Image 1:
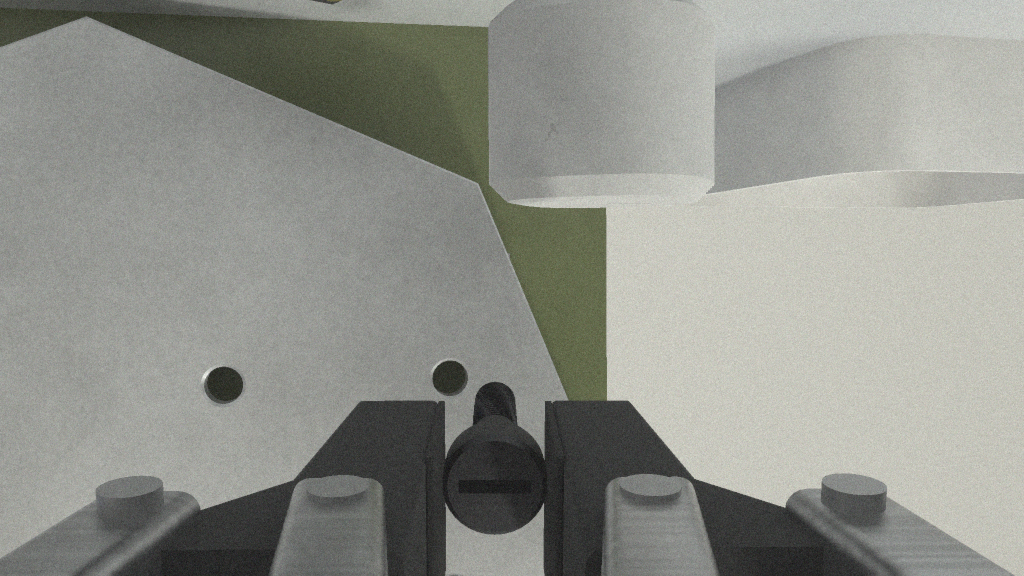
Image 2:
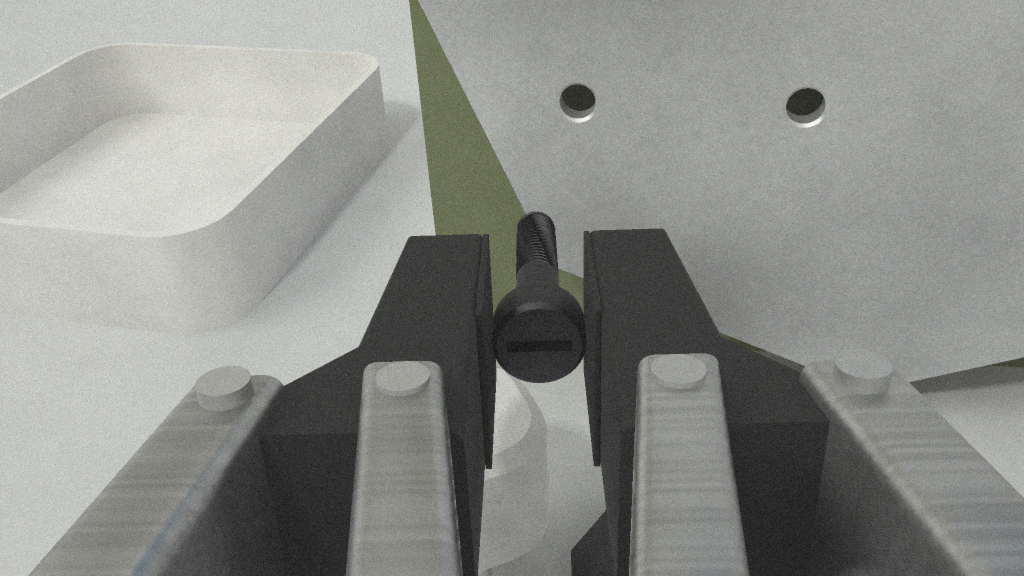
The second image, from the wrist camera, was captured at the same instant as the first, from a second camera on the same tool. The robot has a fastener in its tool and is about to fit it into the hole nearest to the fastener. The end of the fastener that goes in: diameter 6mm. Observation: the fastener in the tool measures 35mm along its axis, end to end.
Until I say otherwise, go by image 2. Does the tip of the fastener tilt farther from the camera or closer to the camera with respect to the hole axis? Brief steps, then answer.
Tip at (535, 228)
30 mm back along its center line: (538, 326)
If it were straight, that would be at (501, 348)
The difference has a component of 28.2 px closer to the camera
At about 6.23 px/mm, that's 28.2 / 6.23 = 4.5 mm
Its rear end leans asin(4.5 / 30) = 9° that way, so its tip points farther from the camera
Answer: farther
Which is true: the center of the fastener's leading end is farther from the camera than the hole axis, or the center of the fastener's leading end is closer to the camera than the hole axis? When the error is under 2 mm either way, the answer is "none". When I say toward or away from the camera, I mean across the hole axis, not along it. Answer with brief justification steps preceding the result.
Tip at (535, 228), hole at (577, 102)
Gap along the axis ≈ 43.7 mm
Pushed straight in, it lands at (568, 113)
Its miss has a component of 13.0 px farther from the camera
Scale that way ≈ 4.88 px/mm
Offset = 13.0 / 4.88 = 2.7 mm
Answer: farther
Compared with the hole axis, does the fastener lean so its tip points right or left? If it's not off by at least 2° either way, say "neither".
left
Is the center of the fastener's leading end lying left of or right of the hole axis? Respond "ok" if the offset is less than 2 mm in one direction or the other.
ok
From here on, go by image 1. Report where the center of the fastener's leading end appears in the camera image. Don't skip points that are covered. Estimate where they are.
(494, 400)
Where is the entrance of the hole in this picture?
(450, 378)
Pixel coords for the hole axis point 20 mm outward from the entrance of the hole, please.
(463, 393)
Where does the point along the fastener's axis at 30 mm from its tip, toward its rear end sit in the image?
(494, 471)
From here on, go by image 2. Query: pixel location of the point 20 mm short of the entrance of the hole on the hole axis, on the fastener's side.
(564, 148)
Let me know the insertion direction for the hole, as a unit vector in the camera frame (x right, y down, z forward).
[0.16, -0.57, 0.81]
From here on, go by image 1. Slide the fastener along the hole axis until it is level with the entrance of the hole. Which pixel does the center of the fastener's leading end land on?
(459, 366)
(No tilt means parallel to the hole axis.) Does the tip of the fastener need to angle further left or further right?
Further left
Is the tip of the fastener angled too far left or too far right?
Too far right
